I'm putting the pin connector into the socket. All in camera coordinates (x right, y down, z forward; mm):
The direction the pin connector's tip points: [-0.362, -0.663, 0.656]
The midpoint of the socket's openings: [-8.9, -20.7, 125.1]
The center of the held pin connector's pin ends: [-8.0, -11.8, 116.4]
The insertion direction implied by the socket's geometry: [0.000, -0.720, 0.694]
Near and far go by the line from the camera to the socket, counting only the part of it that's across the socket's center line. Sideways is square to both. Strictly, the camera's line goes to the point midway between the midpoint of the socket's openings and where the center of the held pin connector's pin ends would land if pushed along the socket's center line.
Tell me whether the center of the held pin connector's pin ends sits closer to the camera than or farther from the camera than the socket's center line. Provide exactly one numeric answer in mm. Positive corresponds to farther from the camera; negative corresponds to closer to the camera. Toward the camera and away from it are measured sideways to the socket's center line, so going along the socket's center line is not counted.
0
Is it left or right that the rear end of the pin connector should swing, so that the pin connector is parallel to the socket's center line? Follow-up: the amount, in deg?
21° left
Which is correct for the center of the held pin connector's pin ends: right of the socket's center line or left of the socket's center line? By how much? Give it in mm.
1 mm right
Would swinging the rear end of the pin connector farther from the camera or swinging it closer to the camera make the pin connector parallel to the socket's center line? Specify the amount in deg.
3° farther
